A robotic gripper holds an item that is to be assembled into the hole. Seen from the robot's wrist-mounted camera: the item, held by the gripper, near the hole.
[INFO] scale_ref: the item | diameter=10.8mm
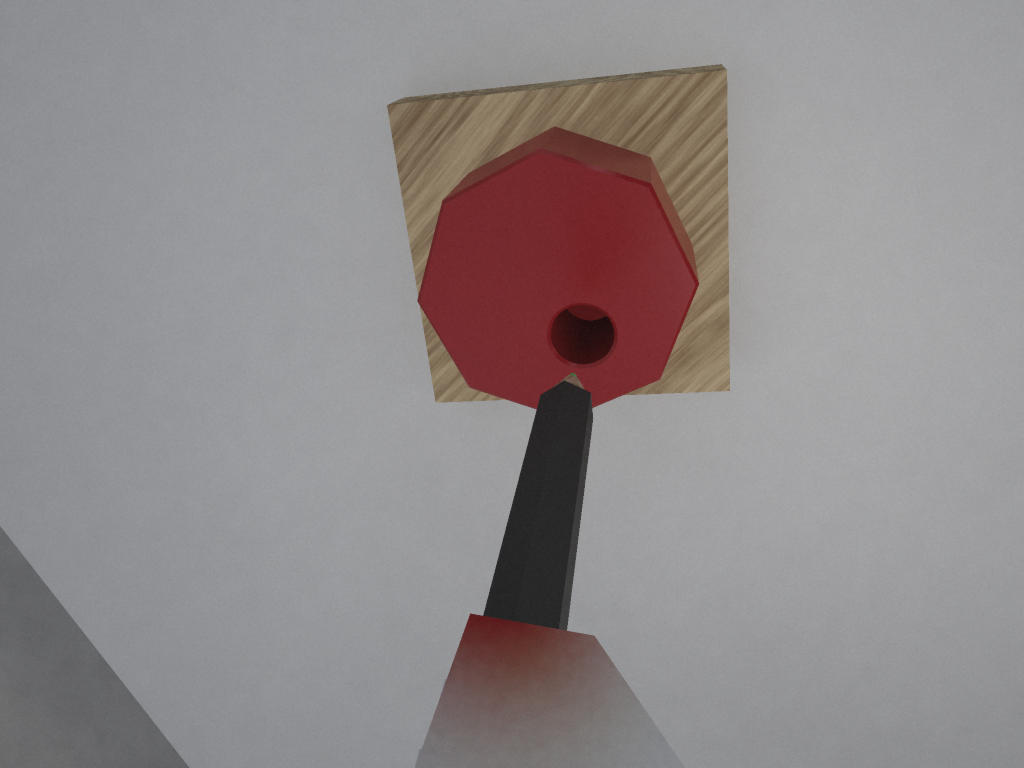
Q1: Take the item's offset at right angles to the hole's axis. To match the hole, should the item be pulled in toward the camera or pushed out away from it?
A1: Pushed out
